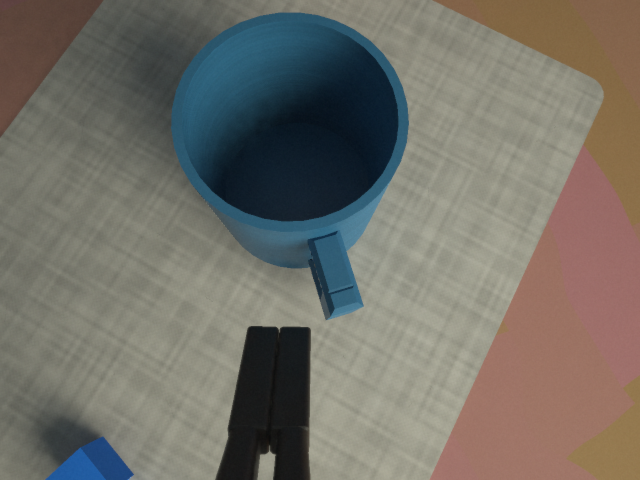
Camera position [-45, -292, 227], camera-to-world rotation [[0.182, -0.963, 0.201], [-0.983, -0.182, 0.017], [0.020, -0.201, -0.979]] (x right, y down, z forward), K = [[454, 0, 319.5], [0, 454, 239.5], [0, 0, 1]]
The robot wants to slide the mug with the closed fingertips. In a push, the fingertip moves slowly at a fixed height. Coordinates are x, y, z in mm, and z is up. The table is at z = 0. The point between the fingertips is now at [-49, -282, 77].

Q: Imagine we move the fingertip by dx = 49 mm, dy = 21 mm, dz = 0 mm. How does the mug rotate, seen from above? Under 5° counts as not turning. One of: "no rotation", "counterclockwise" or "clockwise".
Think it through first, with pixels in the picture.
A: The push goes from [279, 338] to [248, 186].
In the picture, it goes mostly up.
The center of mass is at [299, 179]. Projected to the push's height, it's at [296, 141].
The push's line passes left of the center of mass.
Pushing up, left of the center of mass, turns it clockwise.
Answer: clockwise

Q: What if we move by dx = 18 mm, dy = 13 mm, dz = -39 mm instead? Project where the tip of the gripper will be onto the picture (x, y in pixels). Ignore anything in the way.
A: [264, 288]

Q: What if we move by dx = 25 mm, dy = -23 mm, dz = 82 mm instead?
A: [422, 212]

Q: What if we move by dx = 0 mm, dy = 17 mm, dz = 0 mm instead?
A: [228, 329]

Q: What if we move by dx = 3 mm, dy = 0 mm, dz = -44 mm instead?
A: [288, 329]
